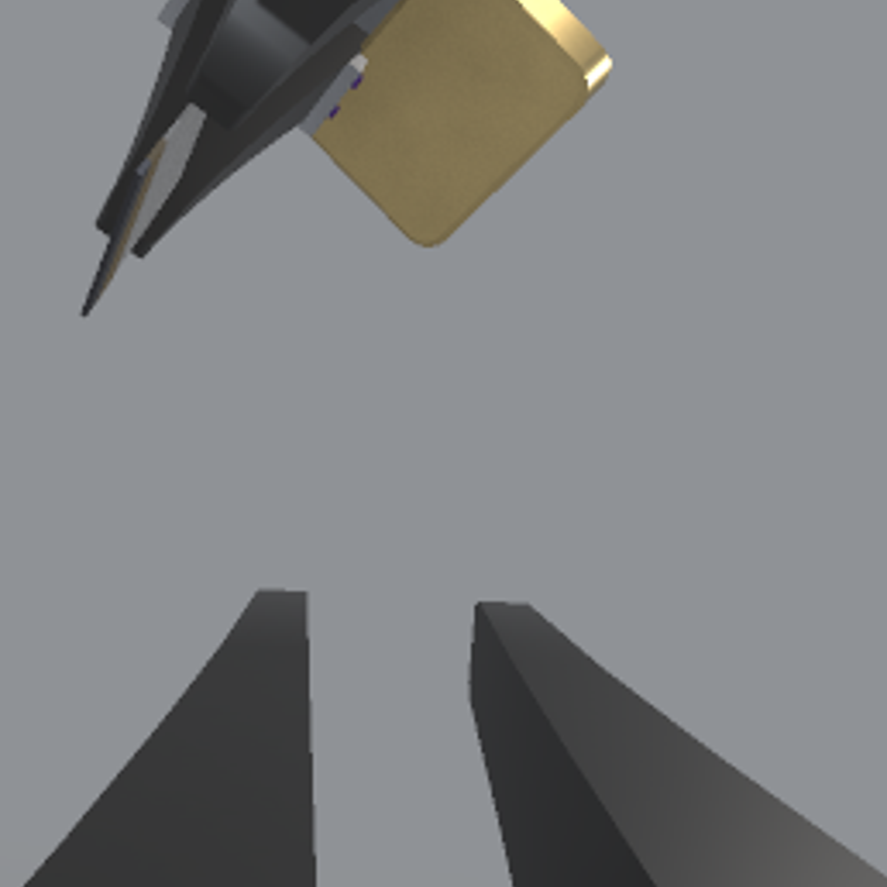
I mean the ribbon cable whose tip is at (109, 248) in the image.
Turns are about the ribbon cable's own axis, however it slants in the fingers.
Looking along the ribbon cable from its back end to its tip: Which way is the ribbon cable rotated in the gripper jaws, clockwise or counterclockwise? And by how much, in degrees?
Clockwise, 11 degrees
